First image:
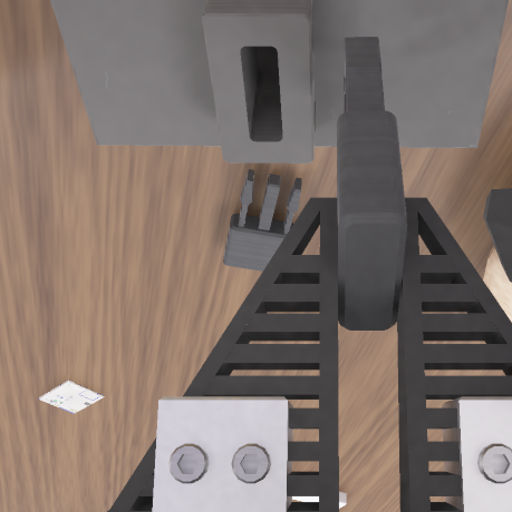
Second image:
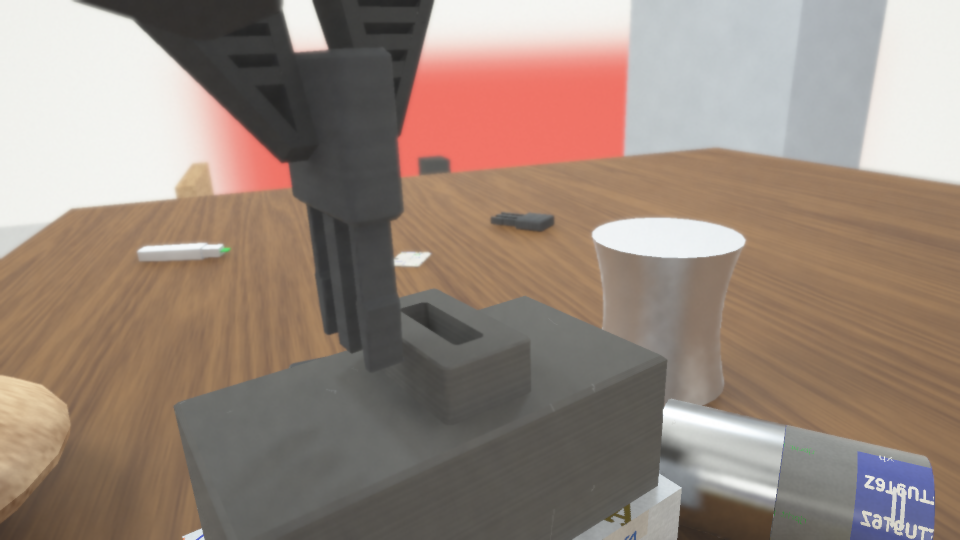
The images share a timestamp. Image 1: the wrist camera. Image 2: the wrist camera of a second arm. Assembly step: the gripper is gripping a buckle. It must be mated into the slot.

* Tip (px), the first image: (360, 83)
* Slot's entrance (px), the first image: (262, 96)
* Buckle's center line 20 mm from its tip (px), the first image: (363, 154)
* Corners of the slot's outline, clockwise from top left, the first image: (239, 45), (277, 46), (283, 141), (250, 141)
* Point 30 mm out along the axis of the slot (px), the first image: (249, 207)
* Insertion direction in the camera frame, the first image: [0.01, -0.77, 0.64]
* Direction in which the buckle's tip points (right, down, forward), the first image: [0.00, -0.76, 0.65]
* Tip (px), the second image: (361, 345)
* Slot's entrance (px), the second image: (439, 321)
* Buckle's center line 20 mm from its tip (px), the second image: (348, 234)
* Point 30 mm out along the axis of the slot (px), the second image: (429, 169)
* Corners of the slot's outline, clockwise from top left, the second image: (397, 309), (425, 301), (486, 335), (455, 346)
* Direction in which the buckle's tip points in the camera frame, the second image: [0.04, 0.94, 0.34]
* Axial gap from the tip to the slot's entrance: 3 mm
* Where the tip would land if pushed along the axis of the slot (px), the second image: (363, 358)
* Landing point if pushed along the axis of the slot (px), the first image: (360, 75)

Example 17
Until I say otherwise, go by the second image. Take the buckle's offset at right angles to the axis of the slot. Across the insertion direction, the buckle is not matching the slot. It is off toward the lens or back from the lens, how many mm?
Toward the lens, 13 mm.

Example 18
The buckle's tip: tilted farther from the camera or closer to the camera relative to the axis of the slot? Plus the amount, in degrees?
1° farther

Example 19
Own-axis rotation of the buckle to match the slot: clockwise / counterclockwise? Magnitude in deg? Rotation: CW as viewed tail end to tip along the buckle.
1° clockwise

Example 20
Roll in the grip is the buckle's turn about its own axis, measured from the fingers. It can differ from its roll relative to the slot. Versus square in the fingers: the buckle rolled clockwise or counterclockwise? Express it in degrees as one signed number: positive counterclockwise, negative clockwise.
1

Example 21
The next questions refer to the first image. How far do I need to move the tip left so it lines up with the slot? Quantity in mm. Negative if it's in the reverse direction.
18

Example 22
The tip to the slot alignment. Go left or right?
Left
